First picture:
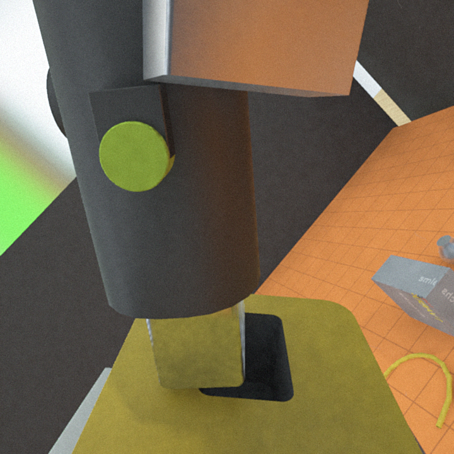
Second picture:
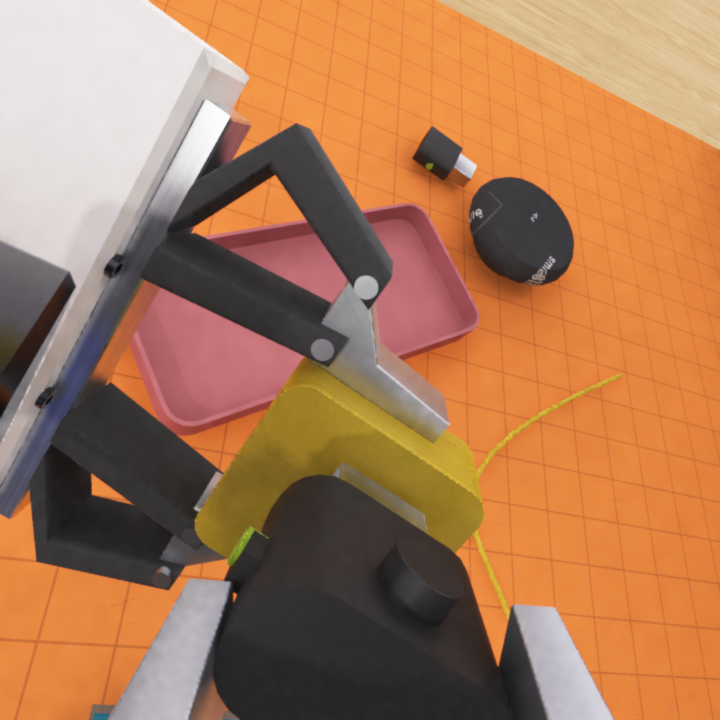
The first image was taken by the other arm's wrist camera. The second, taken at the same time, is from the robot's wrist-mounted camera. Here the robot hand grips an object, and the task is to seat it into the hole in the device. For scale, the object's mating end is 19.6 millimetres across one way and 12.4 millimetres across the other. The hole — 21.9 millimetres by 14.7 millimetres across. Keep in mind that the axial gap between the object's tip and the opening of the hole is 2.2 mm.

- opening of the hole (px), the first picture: (245, 348)
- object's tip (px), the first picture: (208, 344)
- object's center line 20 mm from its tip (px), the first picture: (192, 233)
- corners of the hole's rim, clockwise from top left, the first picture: (209, 309), (281, 315), (295, 403), (195, 394)
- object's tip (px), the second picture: (366, 510)
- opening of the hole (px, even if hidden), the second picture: (359, 532)
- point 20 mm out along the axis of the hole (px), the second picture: (348, 602)
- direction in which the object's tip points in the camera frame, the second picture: [0.01, -0.18, 0.98]
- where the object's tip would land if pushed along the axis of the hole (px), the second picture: (367, 504)
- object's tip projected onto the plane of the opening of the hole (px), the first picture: (207, 354)
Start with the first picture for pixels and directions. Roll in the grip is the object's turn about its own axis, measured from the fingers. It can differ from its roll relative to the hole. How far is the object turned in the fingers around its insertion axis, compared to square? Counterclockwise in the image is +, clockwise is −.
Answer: -30°
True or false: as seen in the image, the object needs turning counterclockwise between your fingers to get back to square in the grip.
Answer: True
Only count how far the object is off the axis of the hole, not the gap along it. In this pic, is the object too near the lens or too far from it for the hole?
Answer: Too near
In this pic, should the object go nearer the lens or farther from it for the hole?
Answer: Farther
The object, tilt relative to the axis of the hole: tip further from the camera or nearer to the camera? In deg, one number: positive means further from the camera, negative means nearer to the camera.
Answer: 1
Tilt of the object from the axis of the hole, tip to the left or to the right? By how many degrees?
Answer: 9° right
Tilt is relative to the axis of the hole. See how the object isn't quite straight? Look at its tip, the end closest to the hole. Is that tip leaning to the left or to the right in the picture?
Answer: Right
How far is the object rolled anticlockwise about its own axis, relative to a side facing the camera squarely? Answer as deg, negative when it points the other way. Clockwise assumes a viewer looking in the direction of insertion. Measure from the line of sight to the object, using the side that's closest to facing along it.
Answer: -10
